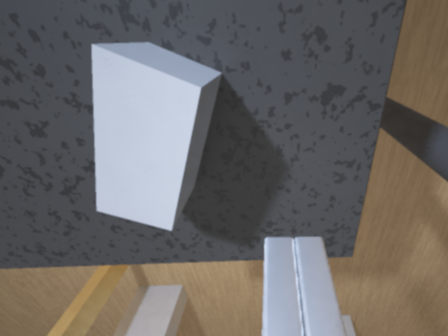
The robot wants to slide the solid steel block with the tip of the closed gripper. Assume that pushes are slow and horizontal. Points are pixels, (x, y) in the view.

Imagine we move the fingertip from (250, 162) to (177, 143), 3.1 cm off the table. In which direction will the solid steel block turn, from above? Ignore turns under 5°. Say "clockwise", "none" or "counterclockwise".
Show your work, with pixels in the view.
In the view, it goes mostly left.
The center of mass is at (160, 140).
The push's line passes through the center of mass.
Pushing left, through the center of mass, slides it with almost no turn.
Answer: none
